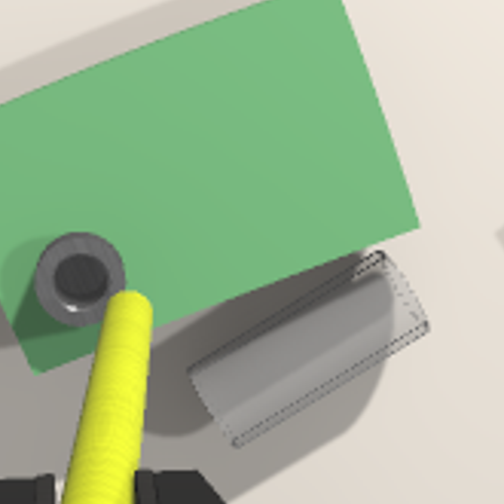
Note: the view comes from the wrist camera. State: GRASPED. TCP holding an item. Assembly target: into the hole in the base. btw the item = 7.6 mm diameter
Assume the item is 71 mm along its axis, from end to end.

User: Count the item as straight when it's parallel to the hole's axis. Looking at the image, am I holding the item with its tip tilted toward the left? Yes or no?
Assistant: No
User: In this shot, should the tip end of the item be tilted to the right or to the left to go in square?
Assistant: It should be tilted to the left.
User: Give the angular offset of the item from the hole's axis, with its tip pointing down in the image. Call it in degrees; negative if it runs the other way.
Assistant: -3
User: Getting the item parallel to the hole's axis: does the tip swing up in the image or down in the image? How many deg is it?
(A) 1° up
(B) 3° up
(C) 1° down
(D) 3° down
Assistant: D
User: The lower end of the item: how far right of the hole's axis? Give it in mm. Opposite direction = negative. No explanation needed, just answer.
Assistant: 7.6
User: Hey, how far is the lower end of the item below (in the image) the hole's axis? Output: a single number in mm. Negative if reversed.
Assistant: 4.2
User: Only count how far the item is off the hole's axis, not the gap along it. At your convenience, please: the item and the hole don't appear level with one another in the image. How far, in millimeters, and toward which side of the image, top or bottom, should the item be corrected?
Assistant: Toward the top, 4.2 mm
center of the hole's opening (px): (80, 282)
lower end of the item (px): (128, 313)
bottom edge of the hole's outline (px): (80, 308)
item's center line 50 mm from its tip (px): (106, 450)
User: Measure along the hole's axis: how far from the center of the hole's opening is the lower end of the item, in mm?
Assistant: Can't tell exactly when looking along the axis: probably 1 to 18 mm. A look from the side would help.
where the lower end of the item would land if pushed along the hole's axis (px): (127, 308)
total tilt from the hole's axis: 7°
